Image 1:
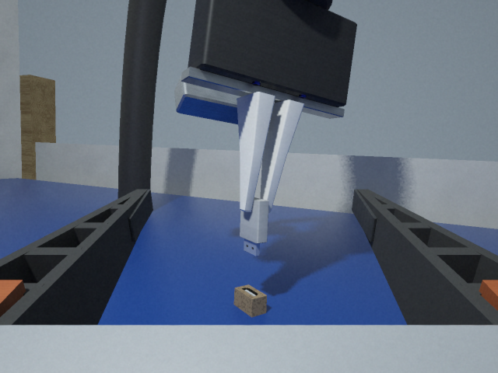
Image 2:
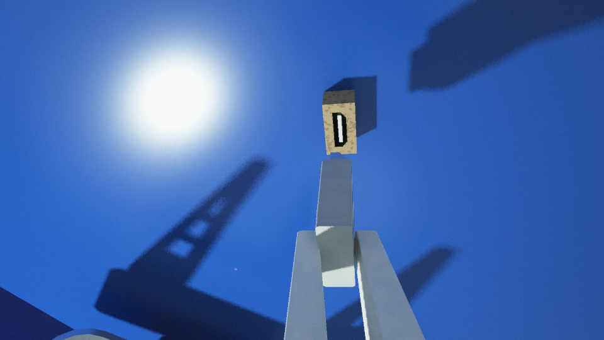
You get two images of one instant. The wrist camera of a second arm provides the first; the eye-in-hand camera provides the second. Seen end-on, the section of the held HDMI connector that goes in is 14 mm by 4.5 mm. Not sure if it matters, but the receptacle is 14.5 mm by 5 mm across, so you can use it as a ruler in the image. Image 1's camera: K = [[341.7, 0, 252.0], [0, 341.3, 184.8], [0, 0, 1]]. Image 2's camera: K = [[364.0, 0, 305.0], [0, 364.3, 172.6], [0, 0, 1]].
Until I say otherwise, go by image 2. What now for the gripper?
It's lined up and straight, so push it straight in.
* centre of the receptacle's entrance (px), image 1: (250, 291)
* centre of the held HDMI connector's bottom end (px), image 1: (252, 252)
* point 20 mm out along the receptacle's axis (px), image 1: (251, 262)
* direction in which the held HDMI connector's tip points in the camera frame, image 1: [-0.04, 0.99, 0.10]
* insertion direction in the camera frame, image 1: [-0.04, 0.99, 0.10]
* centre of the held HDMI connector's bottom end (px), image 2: (339, 170)
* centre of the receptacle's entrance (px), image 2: (340, 130)
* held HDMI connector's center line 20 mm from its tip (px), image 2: (337, 212)
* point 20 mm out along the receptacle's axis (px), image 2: (339, 158)
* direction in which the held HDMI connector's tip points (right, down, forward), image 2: [0.09, -0.57, 0.81]
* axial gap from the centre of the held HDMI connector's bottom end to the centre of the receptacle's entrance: 26.6 mm
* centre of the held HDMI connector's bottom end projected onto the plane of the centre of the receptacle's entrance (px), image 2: (340, 130)
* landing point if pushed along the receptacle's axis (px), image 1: (250, 291)
